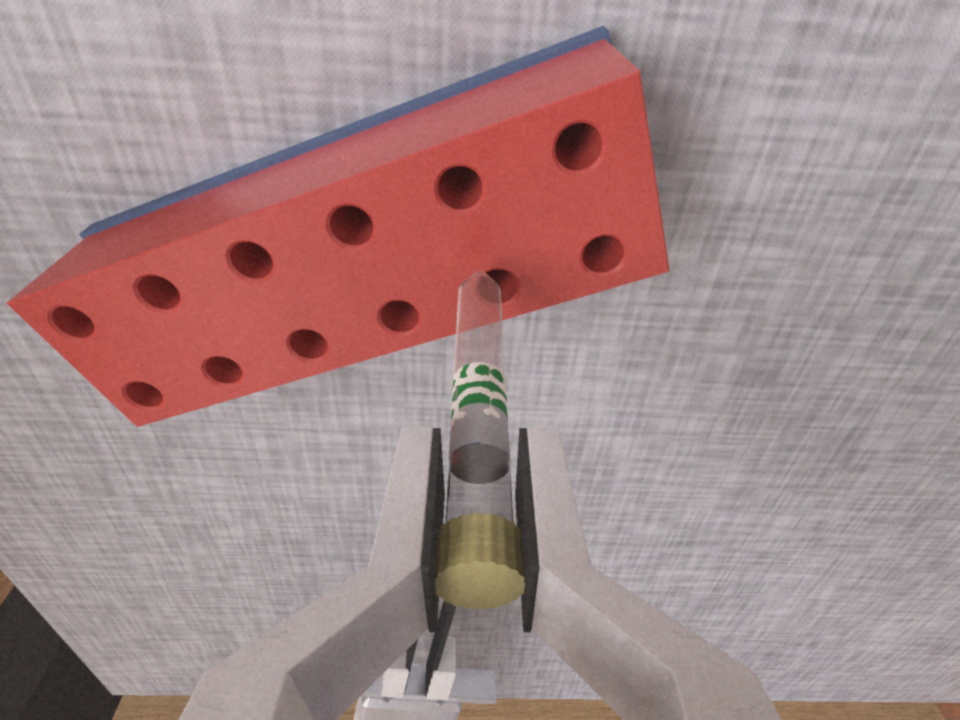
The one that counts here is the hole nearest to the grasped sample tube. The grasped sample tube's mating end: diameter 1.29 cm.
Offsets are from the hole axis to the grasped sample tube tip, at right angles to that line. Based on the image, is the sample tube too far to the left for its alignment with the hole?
Yes
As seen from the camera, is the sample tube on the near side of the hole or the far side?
near
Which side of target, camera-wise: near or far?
Near.
